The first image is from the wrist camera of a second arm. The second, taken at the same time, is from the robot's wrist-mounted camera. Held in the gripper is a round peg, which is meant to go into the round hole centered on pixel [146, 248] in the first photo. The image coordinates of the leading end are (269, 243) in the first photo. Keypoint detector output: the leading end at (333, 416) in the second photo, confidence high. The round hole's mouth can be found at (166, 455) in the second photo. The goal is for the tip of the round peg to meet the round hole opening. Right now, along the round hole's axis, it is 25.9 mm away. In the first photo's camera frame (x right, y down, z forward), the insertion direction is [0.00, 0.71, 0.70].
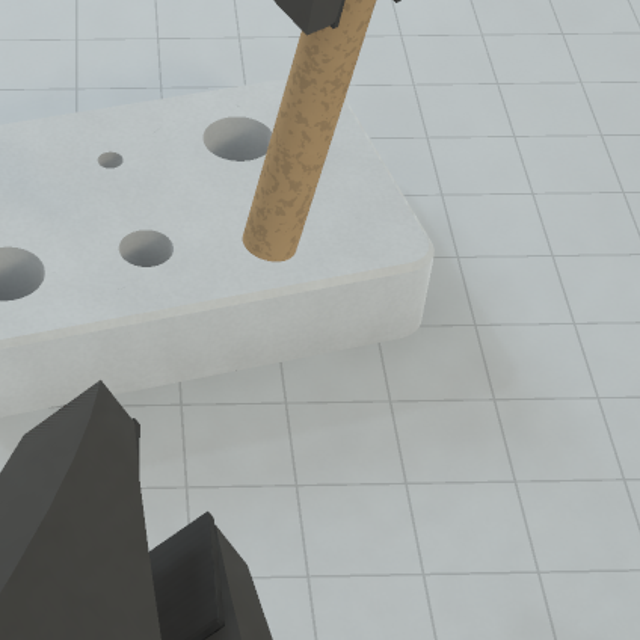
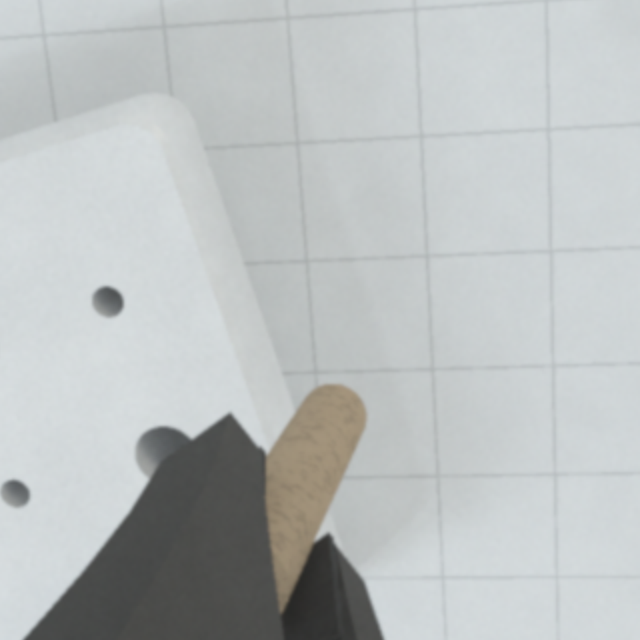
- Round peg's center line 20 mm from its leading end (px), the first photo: (303, 131)
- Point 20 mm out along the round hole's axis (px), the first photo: (147, 154)
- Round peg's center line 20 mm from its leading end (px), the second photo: (307, 462)
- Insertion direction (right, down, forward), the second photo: [0.15, -0.34, 0.93]
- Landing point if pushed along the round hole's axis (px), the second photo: (352, 340)
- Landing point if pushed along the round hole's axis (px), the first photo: (258, 367)
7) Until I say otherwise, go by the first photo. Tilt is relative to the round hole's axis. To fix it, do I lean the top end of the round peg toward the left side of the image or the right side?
Left side
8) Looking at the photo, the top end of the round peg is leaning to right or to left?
right
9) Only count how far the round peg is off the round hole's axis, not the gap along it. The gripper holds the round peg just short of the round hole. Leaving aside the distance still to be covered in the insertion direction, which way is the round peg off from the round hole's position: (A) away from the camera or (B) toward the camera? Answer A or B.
B
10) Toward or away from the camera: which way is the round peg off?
Toward the camera
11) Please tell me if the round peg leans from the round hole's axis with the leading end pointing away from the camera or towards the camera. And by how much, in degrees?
2.3° towards
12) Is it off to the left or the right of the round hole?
right
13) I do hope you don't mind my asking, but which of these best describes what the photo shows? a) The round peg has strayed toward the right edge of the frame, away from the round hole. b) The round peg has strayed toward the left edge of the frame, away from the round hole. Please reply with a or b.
a
